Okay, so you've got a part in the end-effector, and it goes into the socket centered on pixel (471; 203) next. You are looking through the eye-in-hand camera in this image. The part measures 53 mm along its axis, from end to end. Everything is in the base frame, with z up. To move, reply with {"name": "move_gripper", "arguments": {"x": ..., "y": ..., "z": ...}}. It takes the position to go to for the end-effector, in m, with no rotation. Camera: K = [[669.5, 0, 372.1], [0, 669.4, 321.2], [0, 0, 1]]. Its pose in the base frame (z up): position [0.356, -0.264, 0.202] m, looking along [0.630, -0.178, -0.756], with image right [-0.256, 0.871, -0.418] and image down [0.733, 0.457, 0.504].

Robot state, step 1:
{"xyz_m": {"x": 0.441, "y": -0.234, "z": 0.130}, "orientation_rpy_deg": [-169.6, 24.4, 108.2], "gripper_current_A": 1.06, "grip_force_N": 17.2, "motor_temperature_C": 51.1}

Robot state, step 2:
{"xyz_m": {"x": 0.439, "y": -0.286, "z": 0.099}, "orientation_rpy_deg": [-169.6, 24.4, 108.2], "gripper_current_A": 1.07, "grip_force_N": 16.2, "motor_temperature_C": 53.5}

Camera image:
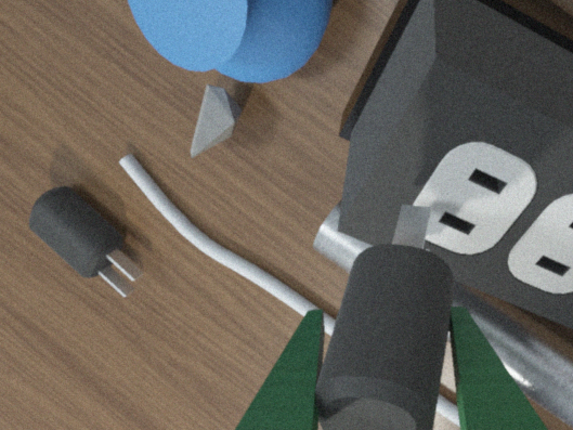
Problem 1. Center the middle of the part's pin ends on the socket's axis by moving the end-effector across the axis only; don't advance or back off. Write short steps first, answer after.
Now at {"x": 0.439, "y": -0.286, "z": 0.099}
Move by {"x": -0.008, "y": 0.010, "z": -0.004}
x: 0.439 - 0.008 = 0.431
y: -0.286 + 0.010 = -0.276
z: 0.099 - 0.004 = 0.095
Final answer: {"name": "move_gripper", "arguments": {"x": 0.431, "y": -0.276, "z": 0.095}}
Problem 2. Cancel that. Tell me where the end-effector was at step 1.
{"x": 0.441, "y": -0.234, "z": 0.130}
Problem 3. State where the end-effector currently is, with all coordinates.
{"x": 0.439, "y": -0.286, "z": 0.099}
